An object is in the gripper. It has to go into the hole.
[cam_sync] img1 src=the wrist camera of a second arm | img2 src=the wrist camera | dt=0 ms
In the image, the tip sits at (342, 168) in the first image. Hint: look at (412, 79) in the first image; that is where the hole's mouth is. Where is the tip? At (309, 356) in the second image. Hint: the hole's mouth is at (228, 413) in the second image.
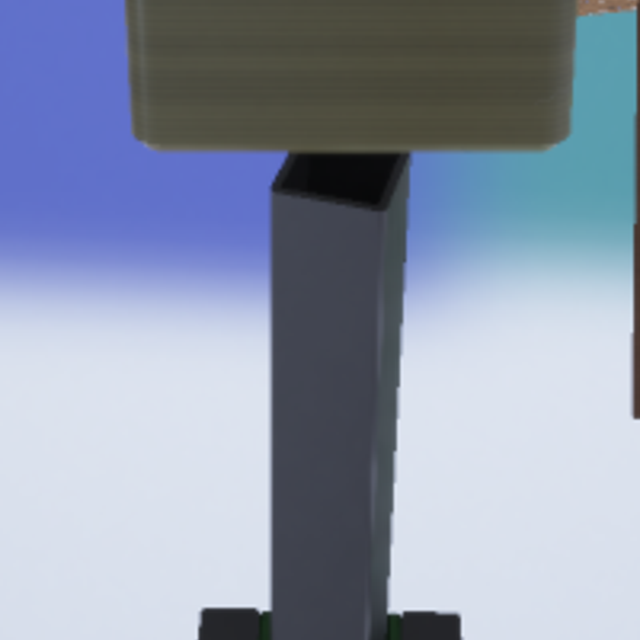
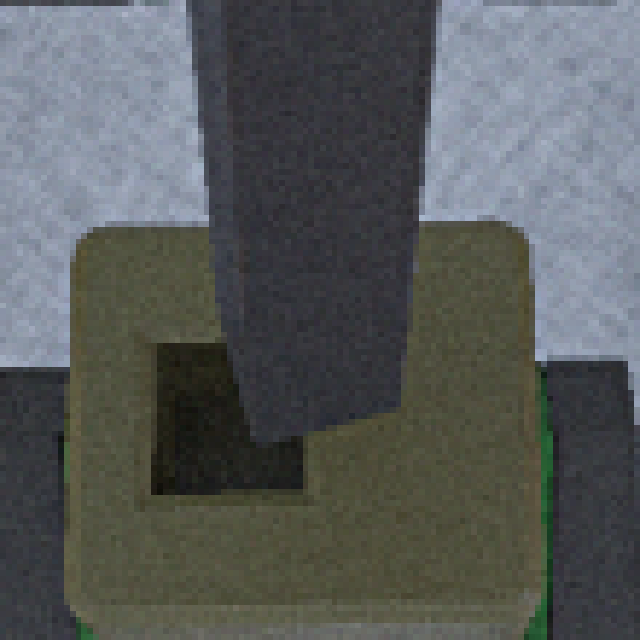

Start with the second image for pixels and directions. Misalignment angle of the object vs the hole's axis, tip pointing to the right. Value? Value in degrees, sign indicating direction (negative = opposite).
-1.3
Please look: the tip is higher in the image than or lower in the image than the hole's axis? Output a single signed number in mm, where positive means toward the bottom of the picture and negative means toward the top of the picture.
-2.1
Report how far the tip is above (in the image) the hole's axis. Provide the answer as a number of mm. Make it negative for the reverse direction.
+2.1
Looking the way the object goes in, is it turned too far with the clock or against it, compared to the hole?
Against it
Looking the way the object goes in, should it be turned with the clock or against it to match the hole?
With it
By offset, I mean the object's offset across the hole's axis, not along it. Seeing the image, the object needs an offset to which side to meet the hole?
The left
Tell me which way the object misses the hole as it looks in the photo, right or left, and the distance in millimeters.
Right, 5.7 millimeters
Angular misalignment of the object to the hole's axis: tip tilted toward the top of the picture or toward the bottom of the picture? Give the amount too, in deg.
down, 7.0°
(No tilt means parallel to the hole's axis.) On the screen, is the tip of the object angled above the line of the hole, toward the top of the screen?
No
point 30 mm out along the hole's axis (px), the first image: (408, 392)
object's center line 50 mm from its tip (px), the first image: (331, 585)
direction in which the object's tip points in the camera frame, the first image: [0.02, -0.90, -0.44]
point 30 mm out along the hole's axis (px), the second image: (199, 319)
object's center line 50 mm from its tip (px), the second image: (306, 19)
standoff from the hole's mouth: 9.1 mm
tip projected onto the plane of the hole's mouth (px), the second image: (312, 382)
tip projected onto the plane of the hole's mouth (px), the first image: (341, 69)
